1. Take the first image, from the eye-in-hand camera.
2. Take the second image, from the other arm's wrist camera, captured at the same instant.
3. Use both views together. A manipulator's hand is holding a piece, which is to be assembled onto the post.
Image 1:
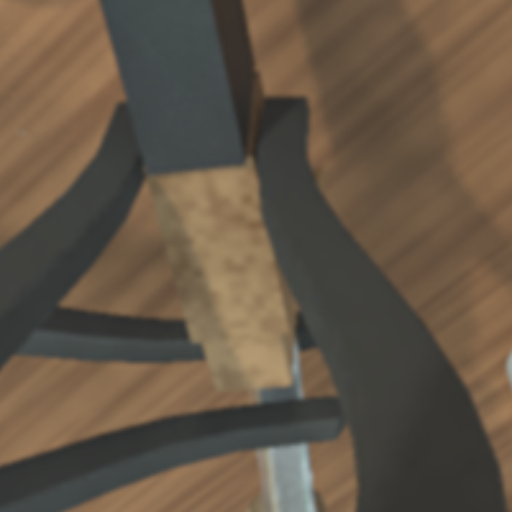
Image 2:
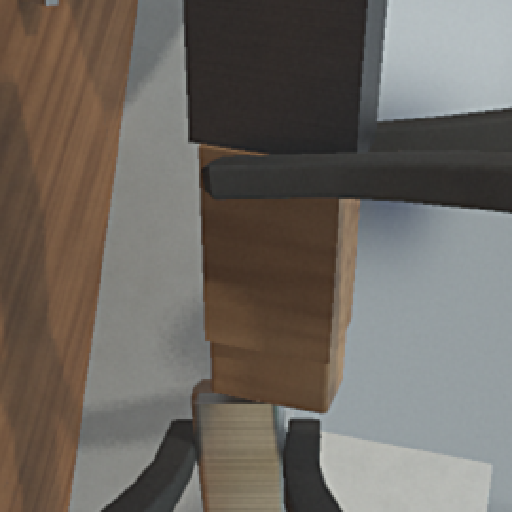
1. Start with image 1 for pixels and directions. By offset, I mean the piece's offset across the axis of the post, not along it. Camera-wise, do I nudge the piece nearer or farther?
farther
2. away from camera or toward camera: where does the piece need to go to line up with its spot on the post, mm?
away from camera, 8 mm
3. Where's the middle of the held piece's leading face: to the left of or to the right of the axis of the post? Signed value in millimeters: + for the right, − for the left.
-2
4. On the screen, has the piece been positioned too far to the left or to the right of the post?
It has been positioned too far to the left.
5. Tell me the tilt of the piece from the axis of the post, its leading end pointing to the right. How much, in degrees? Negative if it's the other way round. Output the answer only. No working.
4
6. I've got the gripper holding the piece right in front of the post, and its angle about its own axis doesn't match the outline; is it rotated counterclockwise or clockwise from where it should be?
It's rotated 14° clockwise from where it should be.
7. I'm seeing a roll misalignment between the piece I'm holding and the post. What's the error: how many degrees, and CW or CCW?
14° CW
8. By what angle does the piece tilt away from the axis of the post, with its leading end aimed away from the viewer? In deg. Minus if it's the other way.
5
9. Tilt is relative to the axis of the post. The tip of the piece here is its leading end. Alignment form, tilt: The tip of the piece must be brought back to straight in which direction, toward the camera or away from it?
The tip must be brought back 5° toward the camera.
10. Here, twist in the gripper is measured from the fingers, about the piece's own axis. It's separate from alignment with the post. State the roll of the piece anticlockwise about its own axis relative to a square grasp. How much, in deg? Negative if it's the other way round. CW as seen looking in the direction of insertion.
0
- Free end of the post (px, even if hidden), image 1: (265, 314)
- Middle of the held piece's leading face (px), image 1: (257, 340)
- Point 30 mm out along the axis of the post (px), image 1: (245, 158)
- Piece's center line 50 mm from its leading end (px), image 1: (194, 74)
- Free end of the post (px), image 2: (236, 385)
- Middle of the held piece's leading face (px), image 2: (278, 385)
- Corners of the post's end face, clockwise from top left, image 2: (201, 378), (274, 378), (273, 391), (197, 392)
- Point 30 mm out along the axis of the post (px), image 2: (223, 221)
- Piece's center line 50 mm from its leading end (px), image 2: (285, 92)
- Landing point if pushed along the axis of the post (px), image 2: (278, 392)
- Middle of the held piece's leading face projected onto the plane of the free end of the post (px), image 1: (258, 347)
